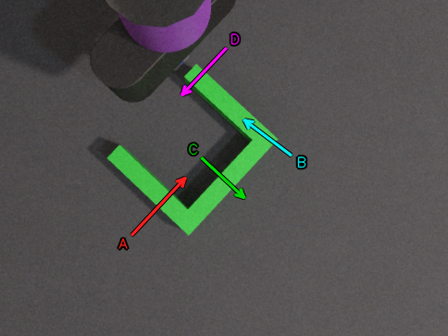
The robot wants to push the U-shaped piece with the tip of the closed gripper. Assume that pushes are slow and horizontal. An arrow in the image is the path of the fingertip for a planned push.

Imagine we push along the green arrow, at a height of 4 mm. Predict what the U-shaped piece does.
It slides along with almost no turn.
